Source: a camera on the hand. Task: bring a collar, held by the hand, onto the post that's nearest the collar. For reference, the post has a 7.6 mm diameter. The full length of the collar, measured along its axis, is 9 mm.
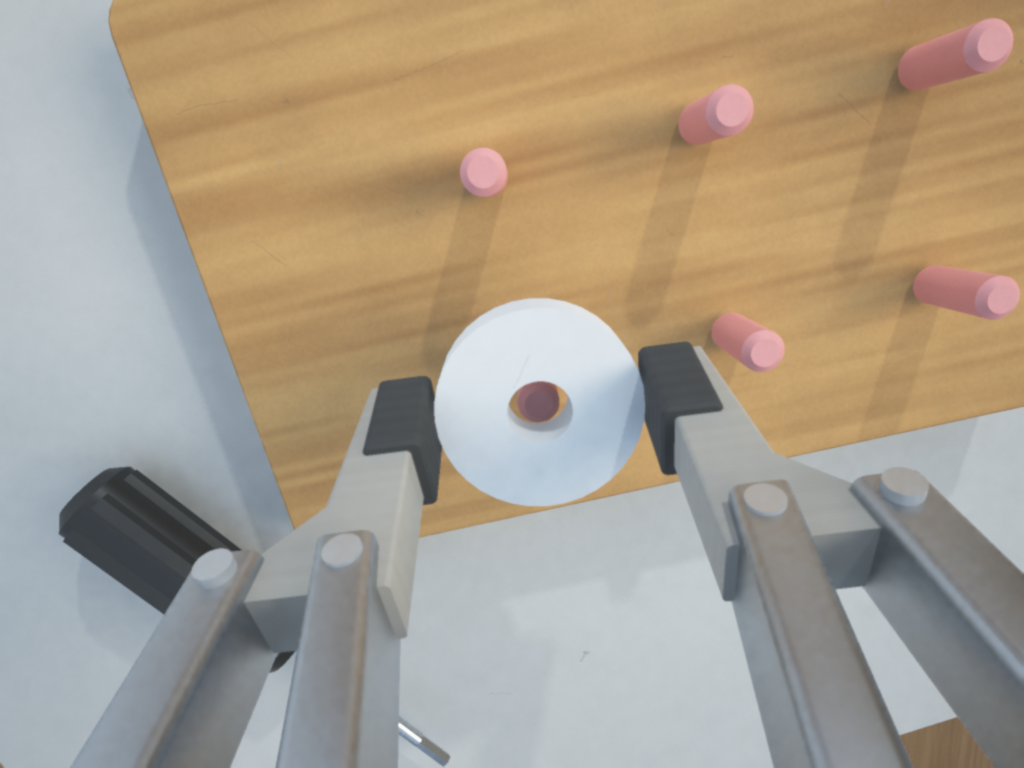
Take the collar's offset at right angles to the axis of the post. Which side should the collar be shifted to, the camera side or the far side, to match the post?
The far side, 2.7 mm.
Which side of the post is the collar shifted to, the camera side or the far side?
The camera side, 2.7 mm.
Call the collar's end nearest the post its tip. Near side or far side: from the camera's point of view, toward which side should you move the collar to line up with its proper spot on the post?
Far side
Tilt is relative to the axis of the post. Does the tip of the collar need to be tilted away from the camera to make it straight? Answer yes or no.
yes
